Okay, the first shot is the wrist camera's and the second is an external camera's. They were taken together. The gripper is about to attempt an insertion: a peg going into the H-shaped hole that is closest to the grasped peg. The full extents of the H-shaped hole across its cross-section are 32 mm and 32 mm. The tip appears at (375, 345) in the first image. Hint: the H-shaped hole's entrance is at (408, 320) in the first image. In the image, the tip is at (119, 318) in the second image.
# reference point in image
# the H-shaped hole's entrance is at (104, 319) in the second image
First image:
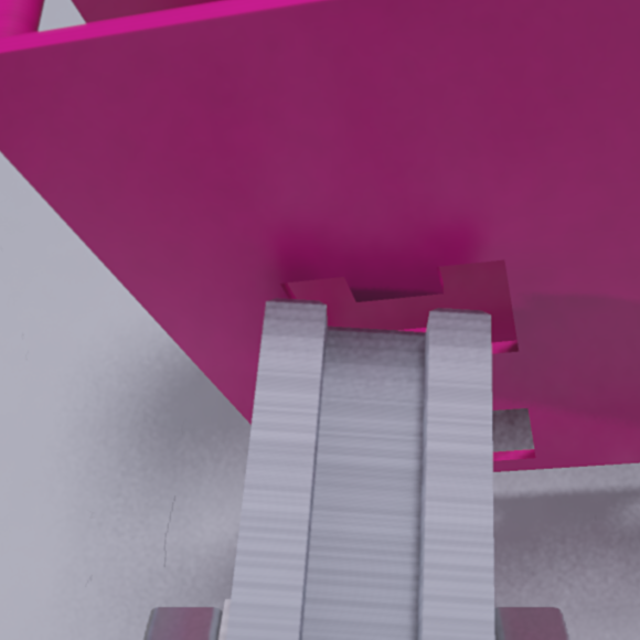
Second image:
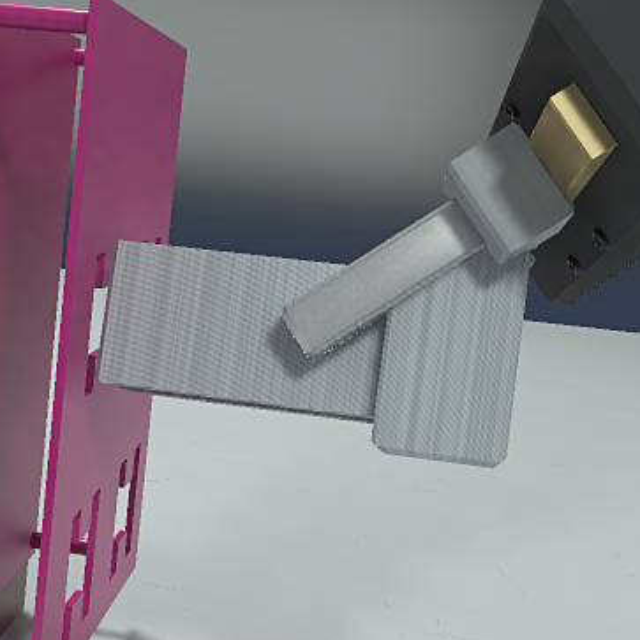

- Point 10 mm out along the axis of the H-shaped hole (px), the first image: (410, 380)
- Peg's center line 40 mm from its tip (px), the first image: (360, 625)
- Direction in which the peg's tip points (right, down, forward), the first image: [0.07, -0.87, 0.49]
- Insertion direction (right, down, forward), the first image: [0.00, -0.86, 0.50]
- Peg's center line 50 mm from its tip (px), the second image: (339, 345)
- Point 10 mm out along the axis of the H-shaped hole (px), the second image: (147, 324)
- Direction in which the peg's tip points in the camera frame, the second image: [-0.97, -0.12, 0.19]
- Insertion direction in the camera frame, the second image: [-0.99, -0.12, 0.12]
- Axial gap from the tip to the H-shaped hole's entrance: 4.2 mm
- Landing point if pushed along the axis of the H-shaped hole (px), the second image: (100, 316)
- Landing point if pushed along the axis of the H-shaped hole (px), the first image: (374, 319)
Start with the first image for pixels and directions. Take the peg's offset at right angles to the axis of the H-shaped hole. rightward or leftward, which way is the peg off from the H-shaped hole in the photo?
leftward
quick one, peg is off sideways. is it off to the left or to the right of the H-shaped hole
to the left
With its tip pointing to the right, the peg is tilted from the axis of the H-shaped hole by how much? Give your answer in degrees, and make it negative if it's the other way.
3.9
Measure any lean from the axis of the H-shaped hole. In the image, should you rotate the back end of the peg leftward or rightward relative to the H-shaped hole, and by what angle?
Rightward, 3.9°
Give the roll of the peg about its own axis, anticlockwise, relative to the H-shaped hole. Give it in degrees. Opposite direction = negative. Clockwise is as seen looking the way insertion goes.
-12.7
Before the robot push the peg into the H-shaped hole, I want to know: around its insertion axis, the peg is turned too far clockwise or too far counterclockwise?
Too far clockwise
